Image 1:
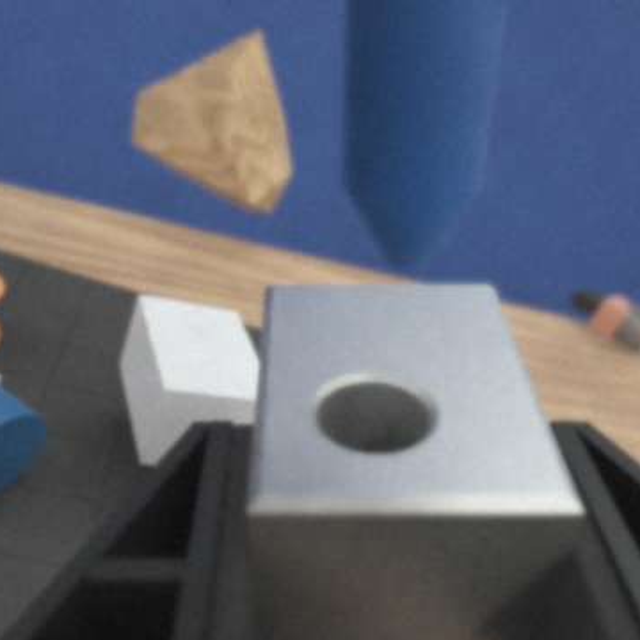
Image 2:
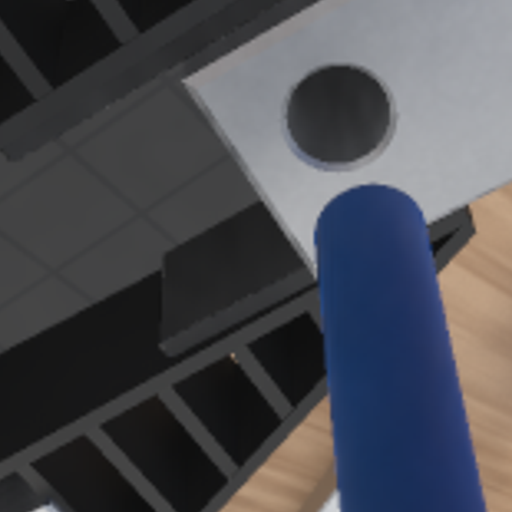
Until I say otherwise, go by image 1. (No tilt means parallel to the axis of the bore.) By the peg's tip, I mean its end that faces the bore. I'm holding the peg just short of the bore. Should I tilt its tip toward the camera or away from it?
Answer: Away from the camera.

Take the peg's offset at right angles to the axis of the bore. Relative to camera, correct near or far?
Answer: Near

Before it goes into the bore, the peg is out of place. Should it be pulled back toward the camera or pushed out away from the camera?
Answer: Pulled back

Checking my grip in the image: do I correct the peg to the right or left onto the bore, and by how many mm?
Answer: Left, 1 mm

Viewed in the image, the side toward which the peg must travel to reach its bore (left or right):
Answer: Left

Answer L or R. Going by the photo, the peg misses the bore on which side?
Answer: R
